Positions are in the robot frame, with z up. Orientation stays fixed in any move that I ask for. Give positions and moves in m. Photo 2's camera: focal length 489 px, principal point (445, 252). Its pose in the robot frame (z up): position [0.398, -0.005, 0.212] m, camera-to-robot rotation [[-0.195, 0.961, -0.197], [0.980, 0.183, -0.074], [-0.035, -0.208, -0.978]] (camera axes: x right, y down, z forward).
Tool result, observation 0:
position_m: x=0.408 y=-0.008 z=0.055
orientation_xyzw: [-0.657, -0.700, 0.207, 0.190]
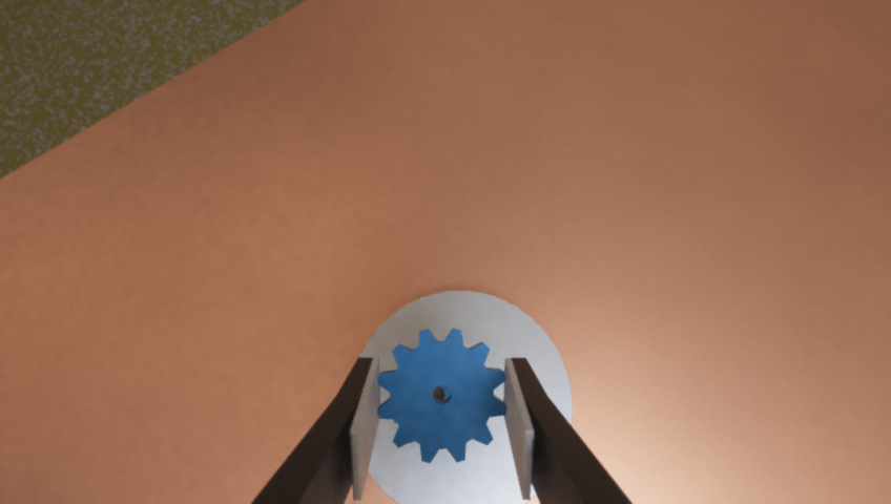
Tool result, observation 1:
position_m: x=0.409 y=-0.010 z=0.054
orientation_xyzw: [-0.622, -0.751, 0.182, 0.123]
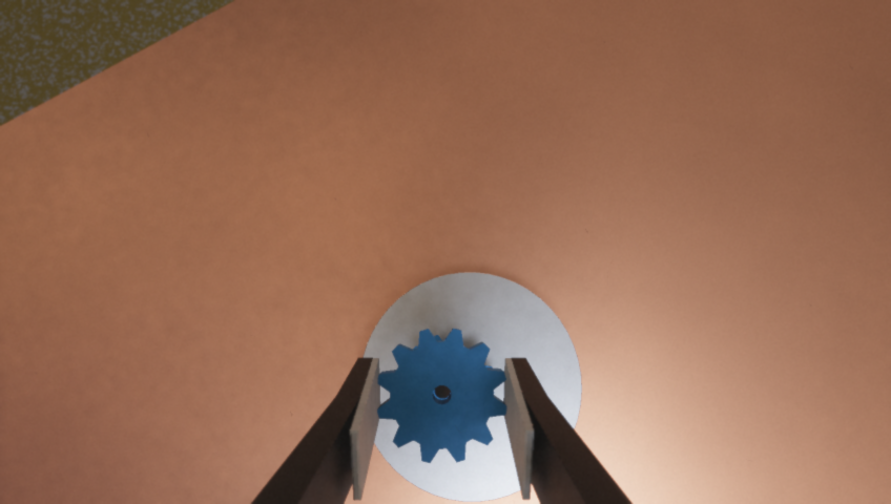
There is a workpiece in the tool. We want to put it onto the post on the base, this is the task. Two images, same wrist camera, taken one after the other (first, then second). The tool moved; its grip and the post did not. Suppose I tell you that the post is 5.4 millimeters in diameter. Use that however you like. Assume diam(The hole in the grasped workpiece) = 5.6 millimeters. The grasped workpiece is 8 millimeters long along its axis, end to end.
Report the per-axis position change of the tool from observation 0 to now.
x=0.001 y=-0.002 z=-0.001
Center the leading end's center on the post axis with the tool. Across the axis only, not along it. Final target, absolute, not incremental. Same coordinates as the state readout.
x=0.409 y=-0.010 z=0.054
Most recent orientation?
[-0.622, -0.751, 0.182, 0.123]
